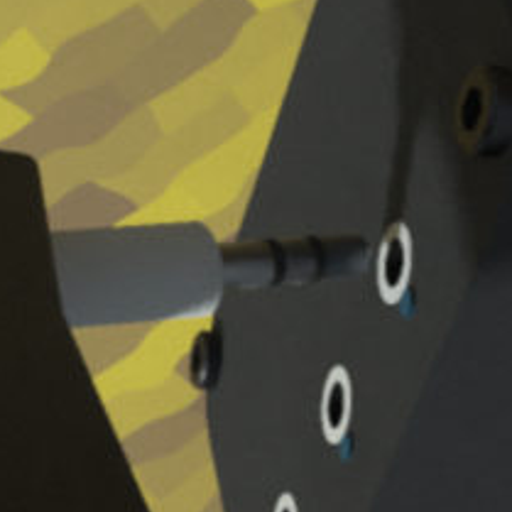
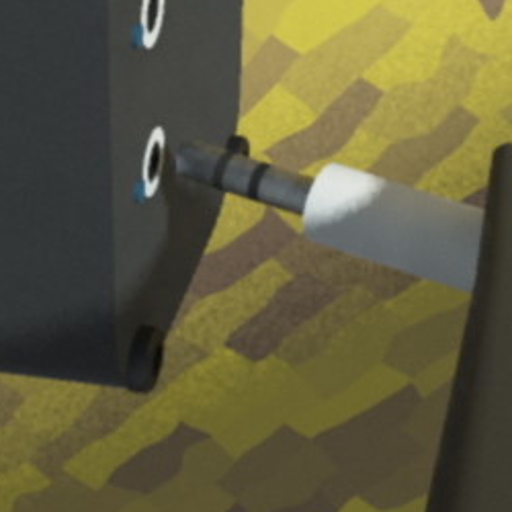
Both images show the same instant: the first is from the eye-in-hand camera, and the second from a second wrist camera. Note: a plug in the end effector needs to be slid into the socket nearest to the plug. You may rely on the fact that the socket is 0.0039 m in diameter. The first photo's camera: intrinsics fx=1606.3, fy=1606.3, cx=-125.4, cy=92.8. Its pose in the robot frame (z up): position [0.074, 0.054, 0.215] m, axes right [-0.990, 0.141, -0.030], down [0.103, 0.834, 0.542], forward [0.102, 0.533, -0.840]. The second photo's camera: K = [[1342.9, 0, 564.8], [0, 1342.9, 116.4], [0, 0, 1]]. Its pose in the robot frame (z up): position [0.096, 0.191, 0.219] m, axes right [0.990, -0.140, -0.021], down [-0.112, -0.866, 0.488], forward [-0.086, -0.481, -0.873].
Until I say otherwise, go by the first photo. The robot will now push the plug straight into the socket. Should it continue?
Not yet. Tilt the plug's rear end 10.7 degrees toward the top of the picture and 14.3 degrees further from the camera, pivoting on its tip. Shift the plug 1 mm nearer to the camera. Then guide it straight in.
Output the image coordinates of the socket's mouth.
[394, 262]
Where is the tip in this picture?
[362, 254]
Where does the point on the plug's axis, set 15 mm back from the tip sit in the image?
[186, 269]
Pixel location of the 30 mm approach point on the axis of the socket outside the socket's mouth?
[5, 210]
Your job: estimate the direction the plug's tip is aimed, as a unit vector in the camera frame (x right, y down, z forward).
[0.95, -0.04, 0.30]
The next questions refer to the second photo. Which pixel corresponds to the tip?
[181, 156]
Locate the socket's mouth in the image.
[153, 161]
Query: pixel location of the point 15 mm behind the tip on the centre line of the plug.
[332, 205]
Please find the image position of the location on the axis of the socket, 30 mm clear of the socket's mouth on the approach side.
[489, 206]
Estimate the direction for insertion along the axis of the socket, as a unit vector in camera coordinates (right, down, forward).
[-0.99, -0.14, -0.05]
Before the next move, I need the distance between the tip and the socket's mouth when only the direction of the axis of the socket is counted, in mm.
2
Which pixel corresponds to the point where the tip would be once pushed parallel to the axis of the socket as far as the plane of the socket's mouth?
[156, 153]
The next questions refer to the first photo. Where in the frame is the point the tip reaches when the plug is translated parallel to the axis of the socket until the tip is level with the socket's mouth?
[390, 258]
